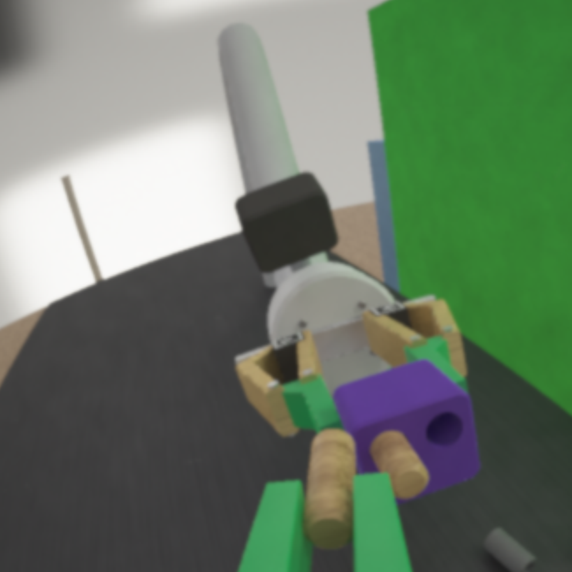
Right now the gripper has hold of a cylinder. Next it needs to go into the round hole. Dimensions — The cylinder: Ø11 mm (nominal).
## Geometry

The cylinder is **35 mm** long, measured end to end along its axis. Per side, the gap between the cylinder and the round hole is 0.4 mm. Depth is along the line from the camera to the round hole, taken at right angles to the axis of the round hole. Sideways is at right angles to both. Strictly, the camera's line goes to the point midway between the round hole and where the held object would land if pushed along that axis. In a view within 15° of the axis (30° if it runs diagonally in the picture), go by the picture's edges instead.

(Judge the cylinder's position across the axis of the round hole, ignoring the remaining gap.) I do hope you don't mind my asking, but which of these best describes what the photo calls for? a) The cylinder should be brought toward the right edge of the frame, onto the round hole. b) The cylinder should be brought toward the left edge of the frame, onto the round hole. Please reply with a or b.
a
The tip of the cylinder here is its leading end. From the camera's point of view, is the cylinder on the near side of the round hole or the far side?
The near side.
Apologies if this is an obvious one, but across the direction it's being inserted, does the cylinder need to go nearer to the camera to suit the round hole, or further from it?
further
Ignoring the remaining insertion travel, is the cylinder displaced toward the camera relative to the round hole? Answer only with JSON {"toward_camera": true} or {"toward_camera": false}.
{"toward_camera": true}
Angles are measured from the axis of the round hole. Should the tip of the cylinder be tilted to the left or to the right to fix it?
The tip should be tilted to the left.
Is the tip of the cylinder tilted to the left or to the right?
The tip is tilted to the right.
